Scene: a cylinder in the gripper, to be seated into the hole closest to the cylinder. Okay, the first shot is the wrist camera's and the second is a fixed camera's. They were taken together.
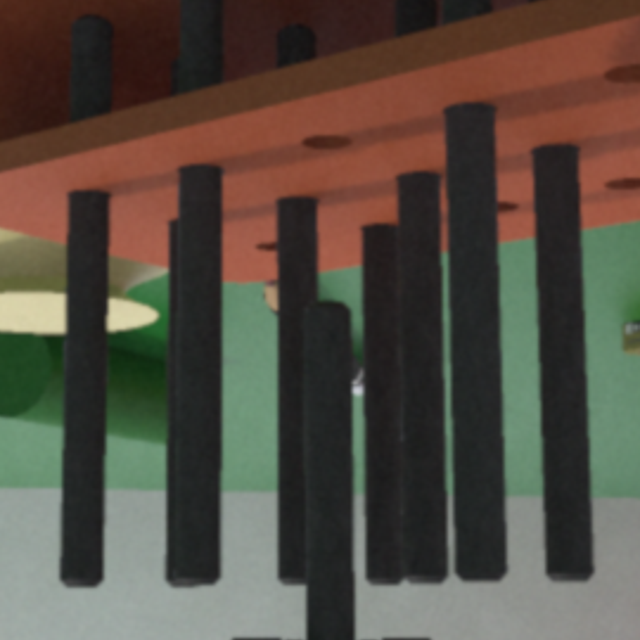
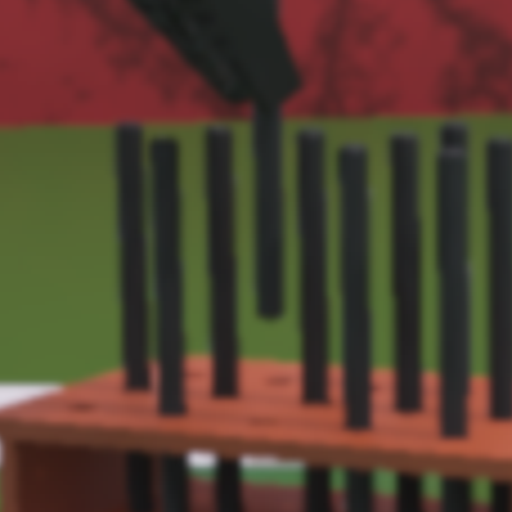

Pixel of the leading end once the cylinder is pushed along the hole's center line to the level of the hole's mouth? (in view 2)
(273, 421)

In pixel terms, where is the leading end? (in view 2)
(270, 318)

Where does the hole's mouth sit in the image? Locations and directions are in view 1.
(326, 142)

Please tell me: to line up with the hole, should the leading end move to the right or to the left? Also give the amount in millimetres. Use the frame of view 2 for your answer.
left, 1.2 mm

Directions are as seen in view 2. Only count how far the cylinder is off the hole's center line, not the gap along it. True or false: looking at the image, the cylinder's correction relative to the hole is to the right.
False

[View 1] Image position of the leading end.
(328, 303)

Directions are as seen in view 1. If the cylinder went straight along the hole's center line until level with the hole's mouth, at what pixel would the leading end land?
(327, 146)

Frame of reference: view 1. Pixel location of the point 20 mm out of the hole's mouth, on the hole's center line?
(328, 364)

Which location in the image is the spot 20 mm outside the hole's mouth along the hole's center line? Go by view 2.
(260, 278)

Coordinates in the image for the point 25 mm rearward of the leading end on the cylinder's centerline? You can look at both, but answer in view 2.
(267, 136)

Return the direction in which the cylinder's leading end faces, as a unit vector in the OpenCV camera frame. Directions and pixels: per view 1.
[-0.01, -0.99, 0.16]

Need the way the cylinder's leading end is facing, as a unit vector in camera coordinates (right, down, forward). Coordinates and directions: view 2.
[0.01, 0.96, 0.27]

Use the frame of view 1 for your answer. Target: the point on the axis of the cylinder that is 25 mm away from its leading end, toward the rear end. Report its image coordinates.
(330, 589)

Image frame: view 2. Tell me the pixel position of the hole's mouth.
(264, 421)
